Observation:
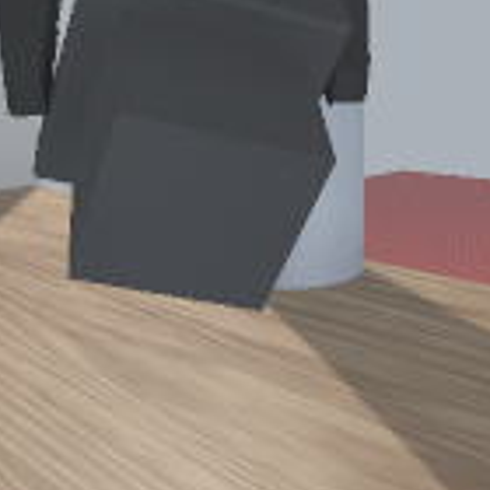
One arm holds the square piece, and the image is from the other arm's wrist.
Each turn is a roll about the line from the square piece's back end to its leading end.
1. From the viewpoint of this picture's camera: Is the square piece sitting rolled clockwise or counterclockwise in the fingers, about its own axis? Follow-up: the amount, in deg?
18° clockwise
